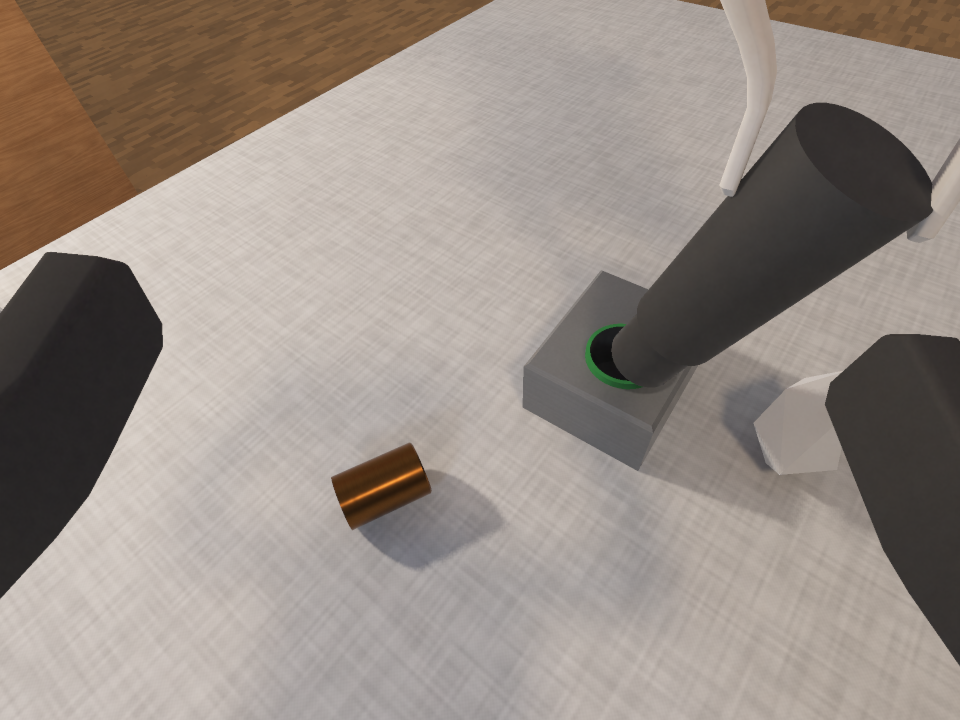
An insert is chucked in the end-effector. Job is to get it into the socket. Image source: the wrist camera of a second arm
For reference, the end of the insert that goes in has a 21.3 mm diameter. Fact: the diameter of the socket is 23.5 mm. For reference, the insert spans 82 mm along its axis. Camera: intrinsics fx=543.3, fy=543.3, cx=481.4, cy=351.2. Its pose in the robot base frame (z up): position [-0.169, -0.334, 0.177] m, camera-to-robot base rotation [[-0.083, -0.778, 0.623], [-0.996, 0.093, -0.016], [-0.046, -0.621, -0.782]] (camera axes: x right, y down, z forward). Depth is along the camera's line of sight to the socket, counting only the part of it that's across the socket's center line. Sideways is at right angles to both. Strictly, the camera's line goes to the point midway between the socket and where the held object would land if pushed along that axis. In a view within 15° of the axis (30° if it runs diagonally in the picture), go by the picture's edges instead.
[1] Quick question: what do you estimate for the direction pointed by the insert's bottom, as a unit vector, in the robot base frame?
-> [0.19, 0.29, -0.94]
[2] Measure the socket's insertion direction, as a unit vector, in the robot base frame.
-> [0.00, 0.00, -1.00]
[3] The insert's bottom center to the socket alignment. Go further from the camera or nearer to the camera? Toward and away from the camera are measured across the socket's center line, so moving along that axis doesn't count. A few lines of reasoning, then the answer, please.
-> Bottom at (640, 358), socket at (625, 352)
Gap along the axis ≈ 8.3 mm
Pushed straight in, it lands at (636, 373)
Its miss has a component of 17.6 px nearer to the camera
Scale that way ≈ 2.34 px/mm
Offset = 17.6 / 2.34 = 7.5 mm
Answer: Further
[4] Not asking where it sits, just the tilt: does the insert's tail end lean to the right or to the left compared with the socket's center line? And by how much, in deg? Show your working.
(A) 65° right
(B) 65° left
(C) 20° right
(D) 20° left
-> Bottom at (640, 358)
50 mm back along its center line: (748, 262)
If it were straight, that would be at (678, 232)
The difference has a component of 76.0 px to the right
At about 4.4 px/mm, that's 76.0 / 4.4 = 17.3 mm
Its tail end leans asin(17.3 / 50) = 20° that way, so its bottom points to the left
Answer: C
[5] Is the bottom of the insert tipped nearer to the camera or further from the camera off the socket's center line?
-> Further
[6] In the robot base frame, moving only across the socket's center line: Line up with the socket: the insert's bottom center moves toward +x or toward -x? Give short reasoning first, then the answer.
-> Move to the right ≈ -5.3 mm, along [-0.44, -0.90, 0.00]
Move further from the camera ≈ 7.5 mm, along [0.90, -0.44, 0.00]
x: -5.3 × -0.44 + 7.5 × 0.9 = 9.1 mm
Answer: +x
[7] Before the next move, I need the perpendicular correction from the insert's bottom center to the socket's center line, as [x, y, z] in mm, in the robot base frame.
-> [9.1, 1.4, 0.0]
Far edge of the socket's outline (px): (632, 327)
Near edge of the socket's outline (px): (617, 379)
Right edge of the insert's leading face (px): (669, 372)
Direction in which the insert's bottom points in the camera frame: [-0.26, 0.46, 0.84]
